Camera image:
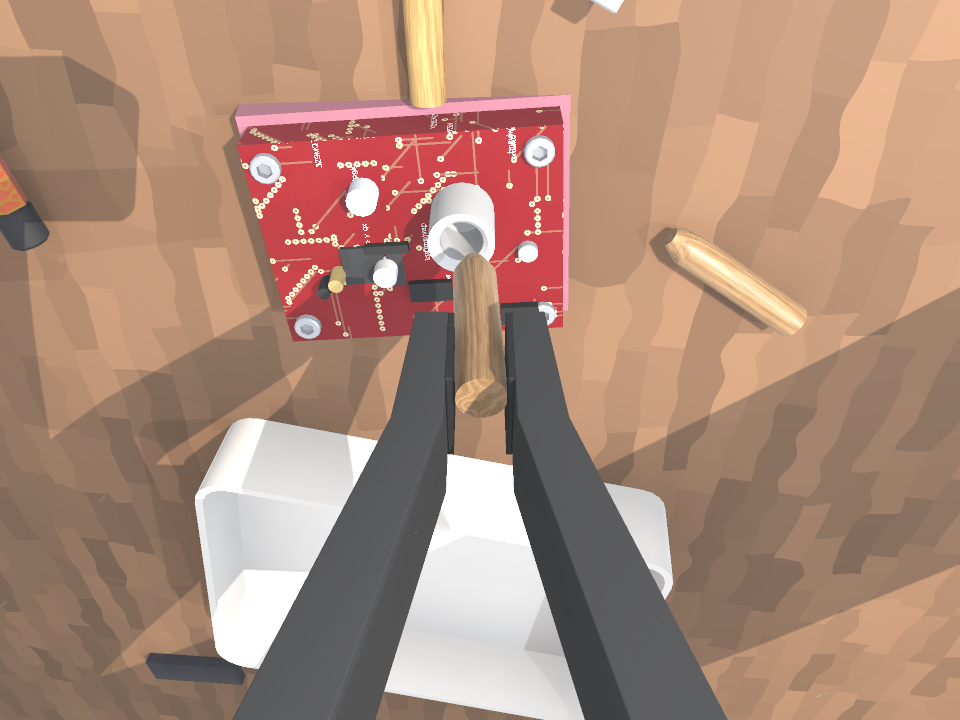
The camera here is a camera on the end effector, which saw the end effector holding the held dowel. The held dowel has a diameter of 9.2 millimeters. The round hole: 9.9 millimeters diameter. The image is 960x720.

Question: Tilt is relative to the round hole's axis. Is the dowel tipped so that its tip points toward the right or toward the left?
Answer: Its tip points toward the left.
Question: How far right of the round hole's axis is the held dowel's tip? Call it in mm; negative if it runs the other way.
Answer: 2.8
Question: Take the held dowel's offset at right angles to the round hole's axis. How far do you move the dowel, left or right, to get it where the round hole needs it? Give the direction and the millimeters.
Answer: 2.8 mm left
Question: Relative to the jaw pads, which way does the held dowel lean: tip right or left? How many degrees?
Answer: left, 2 degrees
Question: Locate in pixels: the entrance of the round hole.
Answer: (461,244)
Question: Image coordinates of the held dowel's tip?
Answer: (473,262)
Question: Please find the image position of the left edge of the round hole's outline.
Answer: (439,243)
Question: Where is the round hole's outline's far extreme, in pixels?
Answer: (460,262)
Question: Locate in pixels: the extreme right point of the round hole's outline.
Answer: (483,244)
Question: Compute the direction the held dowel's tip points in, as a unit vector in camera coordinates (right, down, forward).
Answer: [-0.04, -0.64, 0.77]
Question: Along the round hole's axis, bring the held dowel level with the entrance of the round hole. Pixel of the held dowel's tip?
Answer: (474,244)
